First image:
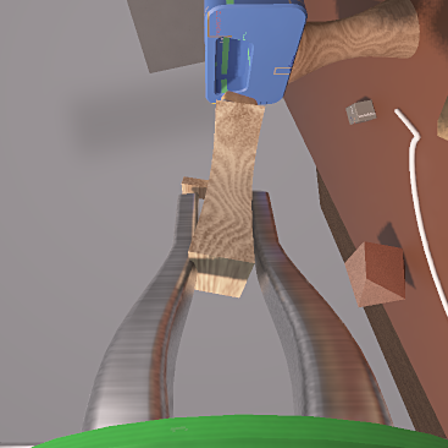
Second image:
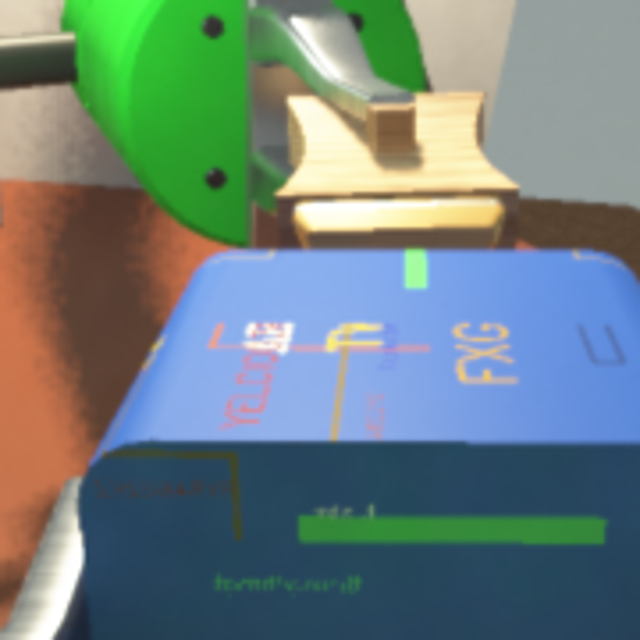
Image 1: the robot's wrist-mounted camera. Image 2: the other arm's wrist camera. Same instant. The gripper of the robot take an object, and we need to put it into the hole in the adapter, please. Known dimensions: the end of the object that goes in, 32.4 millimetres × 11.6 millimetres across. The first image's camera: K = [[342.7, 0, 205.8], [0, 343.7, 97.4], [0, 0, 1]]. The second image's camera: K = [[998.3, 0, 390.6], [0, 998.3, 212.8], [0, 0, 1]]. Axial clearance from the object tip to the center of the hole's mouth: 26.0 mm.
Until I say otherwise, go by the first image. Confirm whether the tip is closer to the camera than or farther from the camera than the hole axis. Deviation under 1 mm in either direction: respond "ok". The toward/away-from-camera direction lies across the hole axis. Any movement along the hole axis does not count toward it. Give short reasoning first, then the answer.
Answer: The first image: tip at (238, 119), hole at (232, 69)
The second image: tip at (401, 256), hole at (434, 328)
Let g be the gap along the axis, d the offset away from the first image's camera, and s the offset to the right in the first image
s ≈ 0.5 mm
In the first image it looks 17.1 mm out along the axis: 0.76 g + 0.65 d = 17.1
In the second image it looks -4.3 mm across the axis (right is positive): 0.98 d - 0.18 s = -4.3
Solving: g = 26.2 mm, d = -4.3 mm
Answer: Closer

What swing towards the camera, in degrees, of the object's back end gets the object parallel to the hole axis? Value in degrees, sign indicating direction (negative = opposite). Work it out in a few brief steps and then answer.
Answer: Tip at (238, 119)
30 mm back along its center line: (227, 204)
If it were straight, that would be at (245, 207)
The difference has a component of 2.9 px closer to the camera
At about 1.16 px/mm, that's 2.9 / 1.16 = 2.5 mm
Its back end leans asin(2.5 / 30) = 5° that way, so its tip points farther from the camera
Answer: -5

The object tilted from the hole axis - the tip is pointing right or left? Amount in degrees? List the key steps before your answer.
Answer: Tip at (238, 119)
30 mm back along its center line: (227, 204)
If it were straight, that would be at (245, 207)
The difference has a component of 17.3 px left
At about 3.5 px/mm, that's 17.3 / 3.5 = 4.9 mm
Its back end leans asin(4.9 / 30) = 9° that way, so its tip points right
Answer: 9 degrees right

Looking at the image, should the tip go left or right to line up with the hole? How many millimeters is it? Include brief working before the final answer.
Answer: Tip at (238, 119), hole at (232, 69)
Gap along the axis ≈ 26.0 mm
Pushed straight in, it lands at (233, 61)
Its miss has a component of 1.3 px right
Scale that way ≈ 2.58 px/mm
Offset = 1.3 / 2.58 = 0.5 mm
Answer: 0.5 mm left
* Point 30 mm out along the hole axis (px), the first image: (237, 136)
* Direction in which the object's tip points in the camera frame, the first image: [0.16, -0.76, 0.63]
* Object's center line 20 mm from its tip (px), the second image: (394, 196)
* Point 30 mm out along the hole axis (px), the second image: (429, 247)
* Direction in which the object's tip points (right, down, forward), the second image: [0.05, 0.47, -0.88]
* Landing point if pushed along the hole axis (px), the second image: (401, 328)
